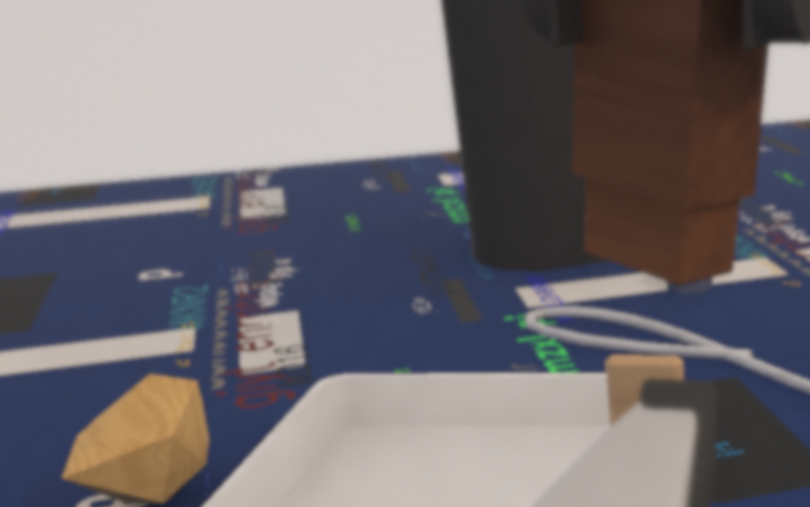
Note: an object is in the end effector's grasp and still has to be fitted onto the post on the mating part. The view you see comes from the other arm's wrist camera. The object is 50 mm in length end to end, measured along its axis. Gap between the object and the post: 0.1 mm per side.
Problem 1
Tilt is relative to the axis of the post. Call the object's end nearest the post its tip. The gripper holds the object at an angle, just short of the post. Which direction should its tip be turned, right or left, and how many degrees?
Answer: Right, 6 degrees

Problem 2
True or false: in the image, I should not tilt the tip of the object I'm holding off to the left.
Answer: True

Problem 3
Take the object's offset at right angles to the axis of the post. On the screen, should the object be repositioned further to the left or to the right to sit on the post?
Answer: It should be repositioned further to the left.

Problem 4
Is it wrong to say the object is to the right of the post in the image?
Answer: No

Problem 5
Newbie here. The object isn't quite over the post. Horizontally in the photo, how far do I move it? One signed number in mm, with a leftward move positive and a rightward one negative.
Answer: +2.1 mm

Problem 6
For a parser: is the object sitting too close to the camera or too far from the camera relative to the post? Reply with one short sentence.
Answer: It is too far from the camera.

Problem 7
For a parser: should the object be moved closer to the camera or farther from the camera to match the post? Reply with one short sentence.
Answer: It should be moved closer to the camera.
